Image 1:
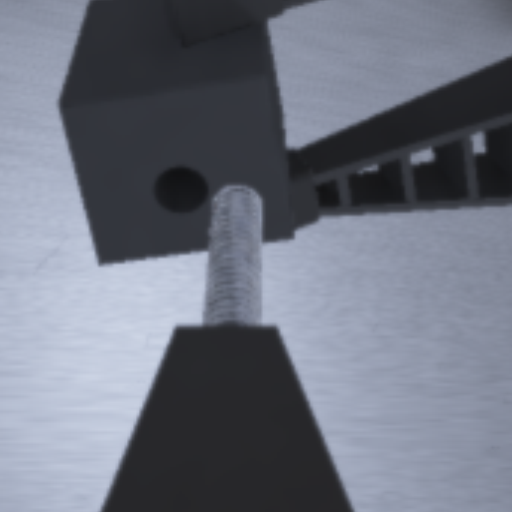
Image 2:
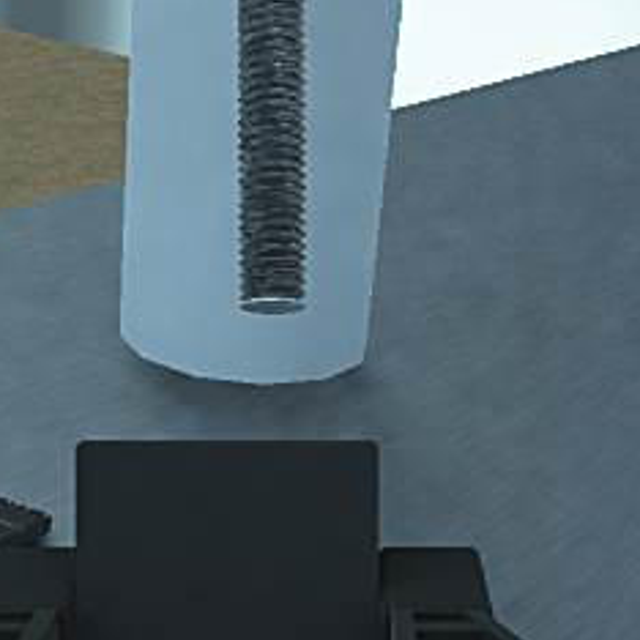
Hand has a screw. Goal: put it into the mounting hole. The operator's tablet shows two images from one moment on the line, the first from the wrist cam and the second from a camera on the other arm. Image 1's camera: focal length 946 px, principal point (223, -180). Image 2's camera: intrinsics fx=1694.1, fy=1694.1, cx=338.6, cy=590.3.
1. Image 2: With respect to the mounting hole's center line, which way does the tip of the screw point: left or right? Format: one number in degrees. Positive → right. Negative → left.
0
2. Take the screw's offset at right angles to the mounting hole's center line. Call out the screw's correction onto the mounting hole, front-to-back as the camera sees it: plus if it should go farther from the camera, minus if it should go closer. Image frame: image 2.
+9 mm
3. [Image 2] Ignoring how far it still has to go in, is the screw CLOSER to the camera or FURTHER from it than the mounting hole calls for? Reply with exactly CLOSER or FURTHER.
CLOSER
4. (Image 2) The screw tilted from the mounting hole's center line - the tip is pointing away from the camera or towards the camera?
Towards
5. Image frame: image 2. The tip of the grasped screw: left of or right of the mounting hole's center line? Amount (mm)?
Right, 5 mm
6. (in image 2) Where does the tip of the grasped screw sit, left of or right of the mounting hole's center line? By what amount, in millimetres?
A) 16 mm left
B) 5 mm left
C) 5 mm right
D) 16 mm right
C
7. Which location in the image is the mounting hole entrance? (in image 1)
(180, 190)
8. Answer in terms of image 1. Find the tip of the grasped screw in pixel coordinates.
(237, 204)
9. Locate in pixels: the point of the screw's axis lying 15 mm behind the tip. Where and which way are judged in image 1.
(232, 306)
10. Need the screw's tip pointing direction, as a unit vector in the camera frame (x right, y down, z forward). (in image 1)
[0.05, -0.30, 0.95]
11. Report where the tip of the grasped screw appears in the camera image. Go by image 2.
(273, 308)
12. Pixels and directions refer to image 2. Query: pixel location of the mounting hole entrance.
(212, 449)
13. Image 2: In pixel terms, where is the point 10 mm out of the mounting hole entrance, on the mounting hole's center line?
(212, 340)
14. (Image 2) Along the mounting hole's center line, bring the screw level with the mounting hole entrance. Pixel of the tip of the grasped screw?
(273, 444)
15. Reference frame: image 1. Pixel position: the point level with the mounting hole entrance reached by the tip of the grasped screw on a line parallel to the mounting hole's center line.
(236, 142)
